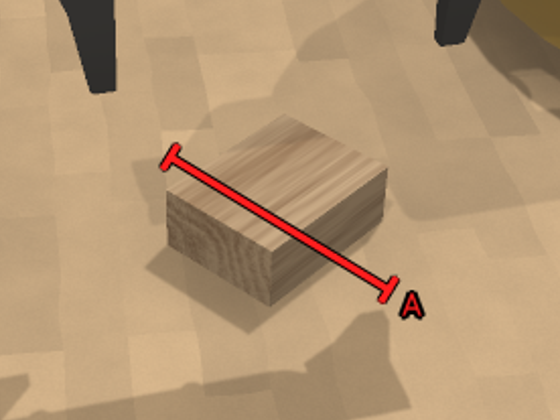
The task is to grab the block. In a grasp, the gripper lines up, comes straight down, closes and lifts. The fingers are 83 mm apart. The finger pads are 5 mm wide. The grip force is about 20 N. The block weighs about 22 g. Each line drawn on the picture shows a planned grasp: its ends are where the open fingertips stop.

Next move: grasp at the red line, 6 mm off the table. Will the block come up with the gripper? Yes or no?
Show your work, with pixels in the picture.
Open fingertips: [170, 157] and [388, 289]
Way in: clear.
The fingers overlap it by 14 mm from their tips.
Width at the pads: 37 mm
Once gripped, the pads press on it head-on.
Weight: about 22 g
Center of mass: [277, 205], 2 mm horizontally from the middle of where it's gripped
The pads can hold that.
Answer: Yes
